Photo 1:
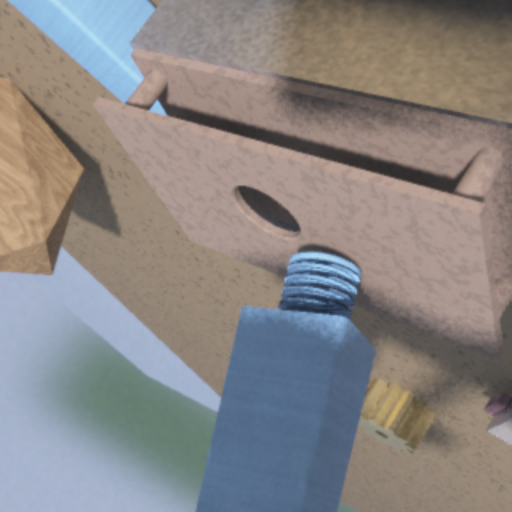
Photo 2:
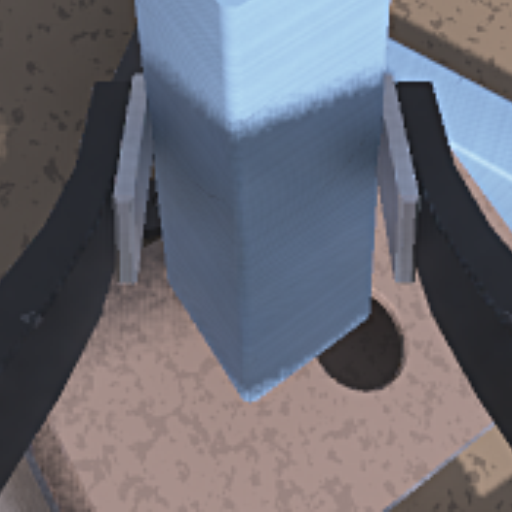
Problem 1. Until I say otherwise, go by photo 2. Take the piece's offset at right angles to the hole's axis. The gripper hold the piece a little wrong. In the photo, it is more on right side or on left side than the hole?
Left side
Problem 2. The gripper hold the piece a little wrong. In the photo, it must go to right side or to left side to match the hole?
Right side
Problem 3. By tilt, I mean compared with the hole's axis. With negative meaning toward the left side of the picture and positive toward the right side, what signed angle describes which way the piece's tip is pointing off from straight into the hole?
+19°
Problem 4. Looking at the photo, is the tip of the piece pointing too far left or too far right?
It's pointing too far right.
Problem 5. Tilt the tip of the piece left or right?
Left
